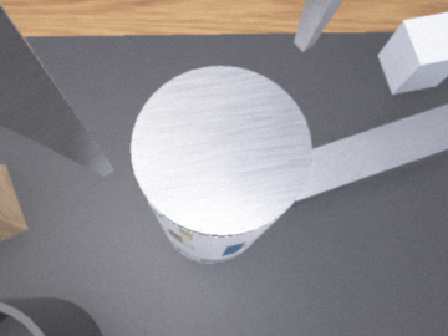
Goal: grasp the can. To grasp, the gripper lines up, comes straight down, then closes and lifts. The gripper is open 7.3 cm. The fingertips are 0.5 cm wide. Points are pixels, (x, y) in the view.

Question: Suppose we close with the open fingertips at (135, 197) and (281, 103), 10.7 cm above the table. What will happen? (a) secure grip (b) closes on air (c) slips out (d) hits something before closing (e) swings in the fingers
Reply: a
